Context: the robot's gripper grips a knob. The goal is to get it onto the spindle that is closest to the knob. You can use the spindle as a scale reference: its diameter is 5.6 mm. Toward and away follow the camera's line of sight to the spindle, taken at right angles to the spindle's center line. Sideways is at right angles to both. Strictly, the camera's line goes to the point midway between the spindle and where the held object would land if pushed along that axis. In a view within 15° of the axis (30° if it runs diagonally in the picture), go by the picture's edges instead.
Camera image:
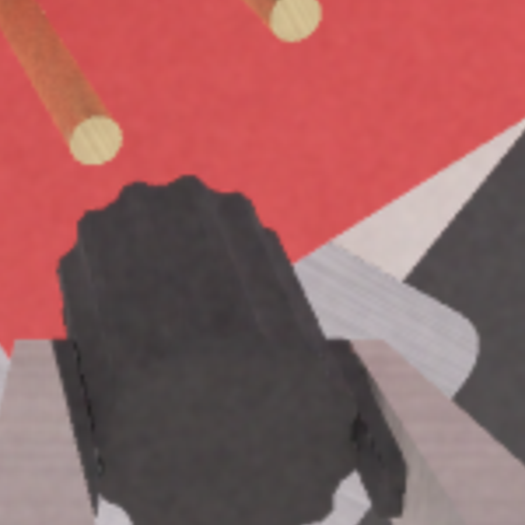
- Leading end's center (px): (170, 277)
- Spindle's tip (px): (96, 141)
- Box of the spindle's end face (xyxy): [70, 116, 121, 165]
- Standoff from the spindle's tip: 22.4 mm
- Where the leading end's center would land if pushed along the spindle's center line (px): (95, 153)
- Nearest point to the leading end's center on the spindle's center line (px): (171, 263)
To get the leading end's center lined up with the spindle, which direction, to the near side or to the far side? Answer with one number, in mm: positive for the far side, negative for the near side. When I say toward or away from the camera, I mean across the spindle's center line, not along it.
-1.3
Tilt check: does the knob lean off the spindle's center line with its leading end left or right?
Right
